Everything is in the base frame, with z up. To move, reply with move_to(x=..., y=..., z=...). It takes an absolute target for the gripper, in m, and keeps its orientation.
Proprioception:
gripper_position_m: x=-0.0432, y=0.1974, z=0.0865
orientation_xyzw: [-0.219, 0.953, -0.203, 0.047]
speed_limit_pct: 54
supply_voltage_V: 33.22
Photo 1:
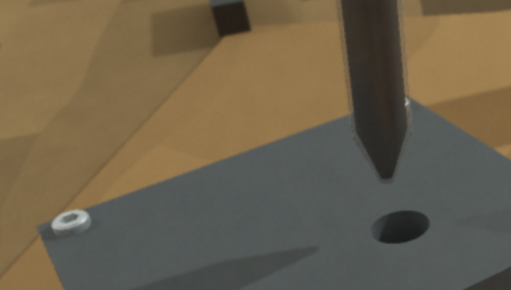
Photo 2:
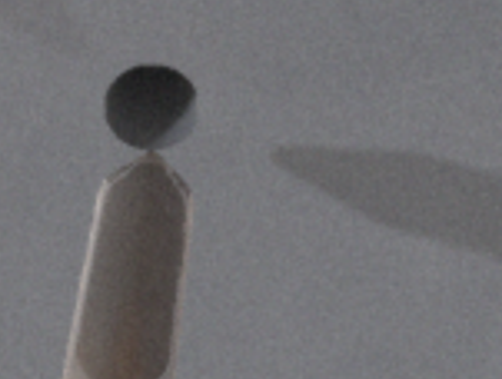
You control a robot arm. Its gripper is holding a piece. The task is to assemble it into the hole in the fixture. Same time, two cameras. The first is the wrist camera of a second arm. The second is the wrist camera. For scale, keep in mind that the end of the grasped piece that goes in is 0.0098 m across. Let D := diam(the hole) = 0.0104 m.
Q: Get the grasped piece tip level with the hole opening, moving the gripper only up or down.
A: move_to(x=-0.0432, y=0.1974, z=0.0777)

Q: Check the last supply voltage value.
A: 33.22 V
